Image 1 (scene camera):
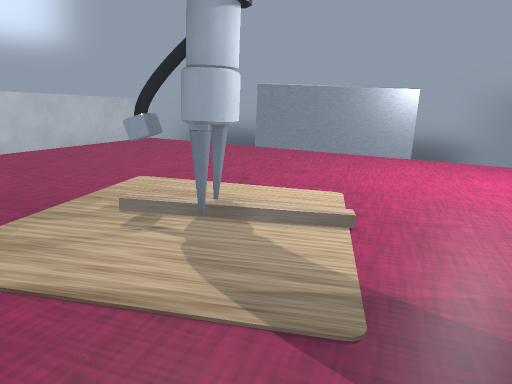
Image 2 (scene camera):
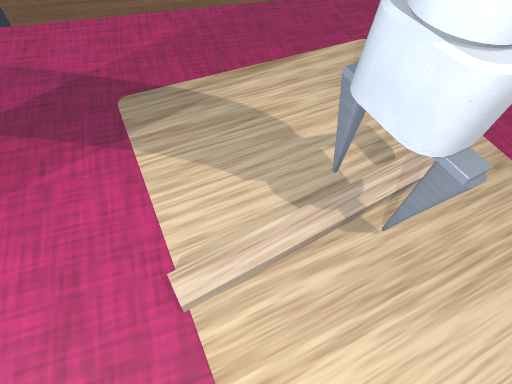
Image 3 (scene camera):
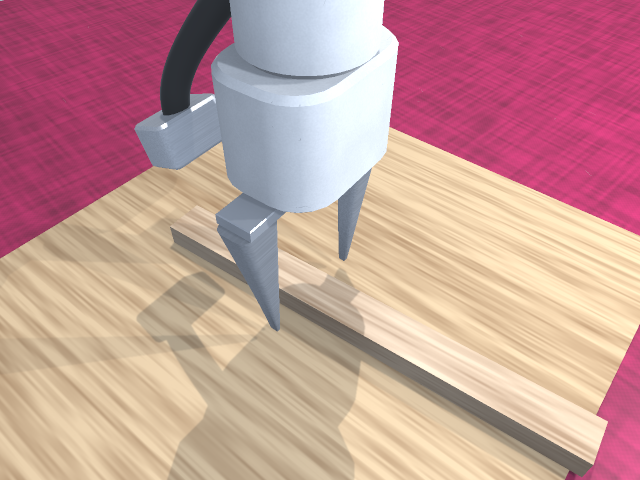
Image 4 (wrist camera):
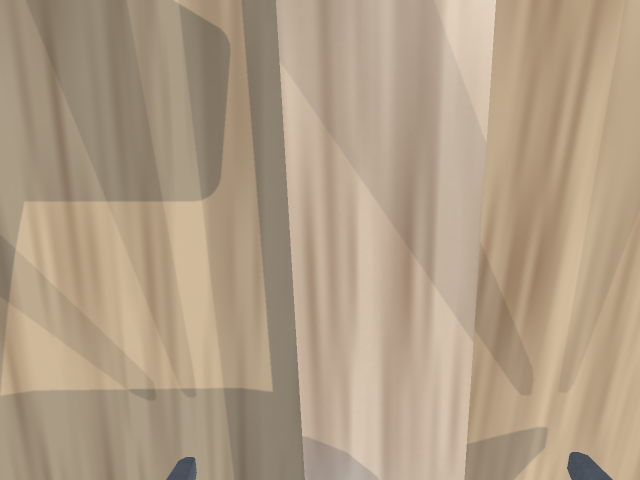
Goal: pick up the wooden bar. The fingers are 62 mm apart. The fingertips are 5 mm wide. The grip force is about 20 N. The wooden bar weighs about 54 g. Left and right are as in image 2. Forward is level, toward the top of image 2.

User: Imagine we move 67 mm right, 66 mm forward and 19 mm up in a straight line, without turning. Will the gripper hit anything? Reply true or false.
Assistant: false
